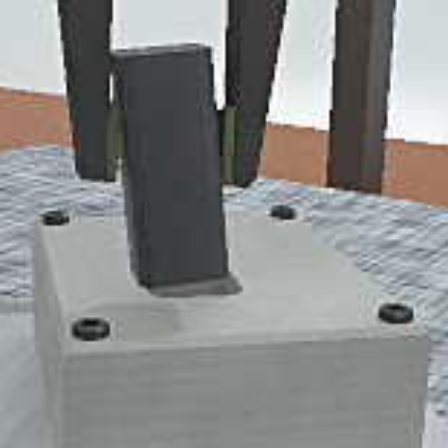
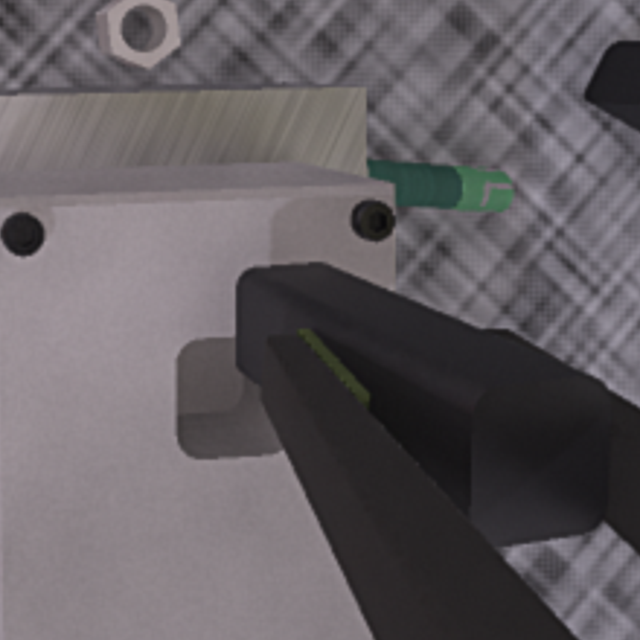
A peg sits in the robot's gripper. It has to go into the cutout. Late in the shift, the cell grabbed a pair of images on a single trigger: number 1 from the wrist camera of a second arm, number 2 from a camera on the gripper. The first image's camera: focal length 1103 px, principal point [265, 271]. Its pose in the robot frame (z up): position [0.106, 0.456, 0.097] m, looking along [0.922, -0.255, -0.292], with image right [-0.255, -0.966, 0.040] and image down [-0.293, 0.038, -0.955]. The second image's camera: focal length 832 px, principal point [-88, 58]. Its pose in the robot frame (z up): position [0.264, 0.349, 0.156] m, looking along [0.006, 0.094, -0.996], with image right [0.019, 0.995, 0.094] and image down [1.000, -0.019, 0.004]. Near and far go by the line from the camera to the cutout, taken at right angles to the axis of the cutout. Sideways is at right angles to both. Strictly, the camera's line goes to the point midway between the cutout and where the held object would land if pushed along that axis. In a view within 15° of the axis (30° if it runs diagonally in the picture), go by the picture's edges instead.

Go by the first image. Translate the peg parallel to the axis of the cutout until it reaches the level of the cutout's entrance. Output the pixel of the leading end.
[178, 305]

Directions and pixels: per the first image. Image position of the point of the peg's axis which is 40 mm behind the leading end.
[160, 62]

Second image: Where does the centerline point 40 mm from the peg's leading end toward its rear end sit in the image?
[520, 450]

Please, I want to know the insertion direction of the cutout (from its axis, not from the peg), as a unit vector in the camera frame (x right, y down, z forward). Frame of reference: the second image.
[-0.09, 0.00, 1.00]

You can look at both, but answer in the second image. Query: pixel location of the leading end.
[286, 319]

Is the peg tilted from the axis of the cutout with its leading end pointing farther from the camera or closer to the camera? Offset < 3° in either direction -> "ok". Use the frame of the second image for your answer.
Closer

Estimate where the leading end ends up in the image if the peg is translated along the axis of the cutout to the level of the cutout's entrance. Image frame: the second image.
[263, 306]

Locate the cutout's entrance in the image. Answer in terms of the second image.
[234, 397]

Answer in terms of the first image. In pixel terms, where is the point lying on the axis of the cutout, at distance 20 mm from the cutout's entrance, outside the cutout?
[192, 187]

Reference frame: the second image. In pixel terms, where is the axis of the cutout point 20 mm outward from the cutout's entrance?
[303, 456]

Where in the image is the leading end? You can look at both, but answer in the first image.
[179, 272]

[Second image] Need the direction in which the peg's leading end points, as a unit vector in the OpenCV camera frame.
[-0.19, -0.04, 0.98]

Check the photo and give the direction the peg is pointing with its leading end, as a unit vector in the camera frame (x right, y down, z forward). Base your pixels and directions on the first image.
[0.07, 0.96, 0.28]

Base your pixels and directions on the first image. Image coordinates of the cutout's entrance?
[190, 281]

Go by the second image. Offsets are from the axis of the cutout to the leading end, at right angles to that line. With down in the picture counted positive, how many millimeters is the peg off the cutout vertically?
-14.8 mm

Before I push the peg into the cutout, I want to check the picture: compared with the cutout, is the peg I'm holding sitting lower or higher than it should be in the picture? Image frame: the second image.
higher

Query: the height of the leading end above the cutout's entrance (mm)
6.8 mm

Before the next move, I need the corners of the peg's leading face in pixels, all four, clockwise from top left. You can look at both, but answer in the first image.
[128, 267], [213, 255], [232, 277], [141, 290]
